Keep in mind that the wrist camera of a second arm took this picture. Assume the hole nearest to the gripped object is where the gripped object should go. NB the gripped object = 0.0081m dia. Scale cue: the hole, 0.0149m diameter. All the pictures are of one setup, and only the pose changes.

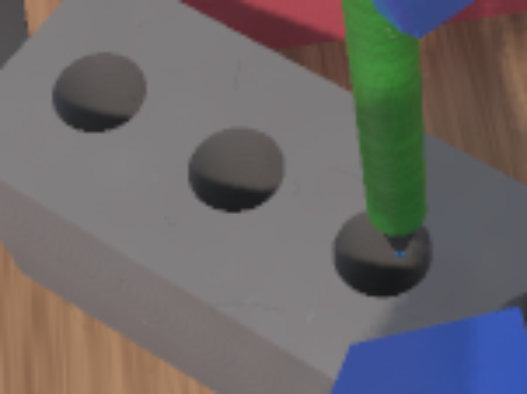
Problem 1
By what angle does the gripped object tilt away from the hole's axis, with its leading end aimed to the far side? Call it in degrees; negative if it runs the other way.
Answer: 0
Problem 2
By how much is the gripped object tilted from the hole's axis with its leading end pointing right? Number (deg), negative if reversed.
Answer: 0
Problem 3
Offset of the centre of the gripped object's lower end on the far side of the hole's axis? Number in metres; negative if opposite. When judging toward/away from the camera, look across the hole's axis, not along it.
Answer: -0.0020
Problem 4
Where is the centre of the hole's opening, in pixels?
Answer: (382, 251)
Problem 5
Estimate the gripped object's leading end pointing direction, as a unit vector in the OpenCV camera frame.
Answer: [0.02, 0.46, 0.89]

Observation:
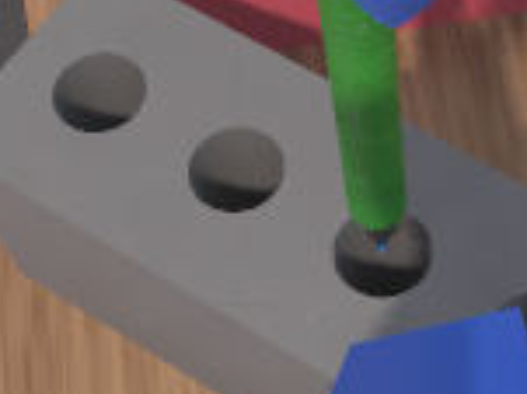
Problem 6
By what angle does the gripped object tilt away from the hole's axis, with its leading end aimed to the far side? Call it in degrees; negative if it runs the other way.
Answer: 0
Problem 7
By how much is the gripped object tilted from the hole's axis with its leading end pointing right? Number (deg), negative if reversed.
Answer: 0
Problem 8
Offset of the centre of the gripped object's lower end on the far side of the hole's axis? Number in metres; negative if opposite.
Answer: 0.0000
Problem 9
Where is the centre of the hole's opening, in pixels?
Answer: (382, 251)
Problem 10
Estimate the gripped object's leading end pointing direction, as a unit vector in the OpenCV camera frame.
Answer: [0.02, 0.46, 0.89]

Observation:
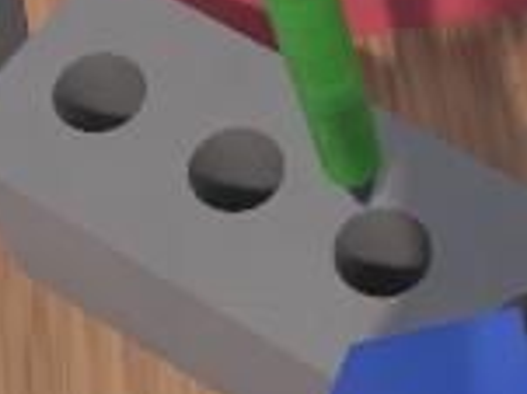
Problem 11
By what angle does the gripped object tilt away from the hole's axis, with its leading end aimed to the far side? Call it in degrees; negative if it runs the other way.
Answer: 1
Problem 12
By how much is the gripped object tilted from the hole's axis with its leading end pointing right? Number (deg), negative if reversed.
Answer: 5
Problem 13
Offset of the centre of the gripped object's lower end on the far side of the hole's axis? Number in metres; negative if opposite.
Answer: 0.0019
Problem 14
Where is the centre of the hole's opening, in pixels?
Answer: (382, 251)
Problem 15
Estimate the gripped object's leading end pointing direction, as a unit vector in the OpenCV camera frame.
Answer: [0.10, 0.43, 0.90]

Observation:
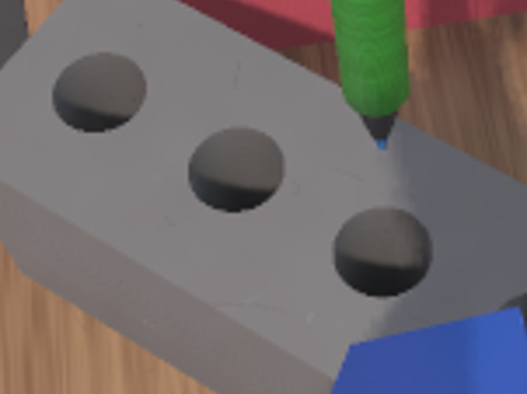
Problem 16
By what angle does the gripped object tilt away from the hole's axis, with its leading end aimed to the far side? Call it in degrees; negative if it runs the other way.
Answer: 0
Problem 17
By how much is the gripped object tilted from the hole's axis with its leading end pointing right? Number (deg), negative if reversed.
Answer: 0
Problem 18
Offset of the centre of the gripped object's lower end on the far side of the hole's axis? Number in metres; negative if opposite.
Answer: 0.0009
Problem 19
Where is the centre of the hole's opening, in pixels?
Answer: (382, 251)
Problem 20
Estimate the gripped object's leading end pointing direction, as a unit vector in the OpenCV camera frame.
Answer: [0.02, 0.46, 0.89]

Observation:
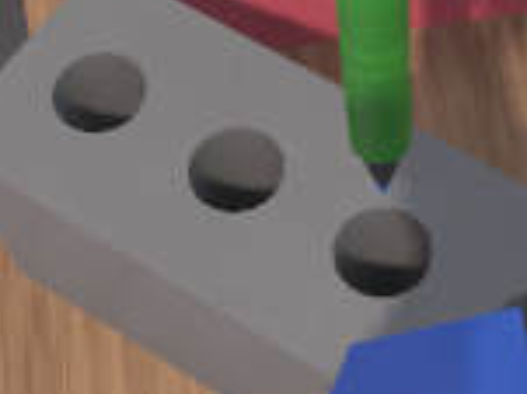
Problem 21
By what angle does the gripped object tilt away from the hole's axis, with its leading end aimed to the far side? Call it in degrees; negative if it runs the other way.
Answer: -1
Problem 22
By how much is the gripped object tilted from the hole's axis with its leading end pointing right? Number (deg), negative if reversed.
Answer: -1
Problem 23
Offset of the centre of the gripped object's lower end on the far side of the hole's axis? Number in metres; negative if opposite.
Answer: 0.0013
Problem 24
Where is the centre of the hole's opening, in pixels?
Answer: (382, 251)
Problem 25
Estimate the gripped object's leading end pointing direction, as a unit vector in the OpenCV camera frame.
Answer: [0.01, 0.47, 0.88]

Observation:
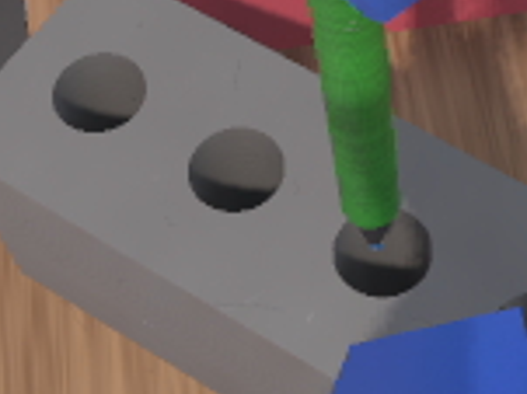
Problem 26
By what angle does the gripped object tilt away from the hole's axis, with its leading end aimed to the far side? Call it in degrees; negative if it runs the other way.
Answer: 0
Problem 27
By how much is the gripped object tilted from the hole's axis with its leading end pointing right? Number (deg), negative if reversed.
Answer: 0
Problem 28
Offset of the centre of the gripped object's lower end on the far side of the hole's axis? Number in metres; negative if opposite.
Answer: 0.0003
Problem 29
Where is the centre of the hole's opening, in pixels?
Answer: (382, 251)
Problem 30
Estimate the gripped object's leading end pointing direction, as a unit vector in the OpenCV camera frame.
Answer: [0.03, 0.46, 0.89]

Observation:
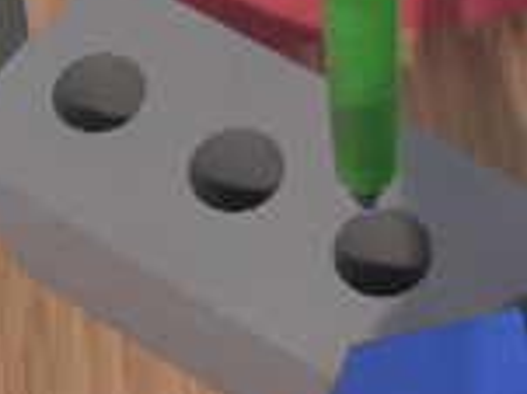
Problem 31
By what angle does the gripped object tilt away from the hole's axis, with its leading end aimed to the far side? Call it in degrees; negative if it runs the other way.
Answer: 3
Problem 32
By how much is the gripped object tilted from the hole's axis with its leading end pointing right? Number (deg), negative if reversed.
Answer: -2
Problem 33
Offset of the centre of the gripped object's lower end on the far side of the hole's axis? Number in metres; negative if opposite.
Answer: 0.0003
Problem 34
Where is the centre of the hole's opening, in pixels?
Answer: (382, 251)
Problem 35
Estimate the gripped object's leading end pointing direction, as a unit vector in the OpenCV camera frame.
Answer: [-0.02, 0.42, 0.91]
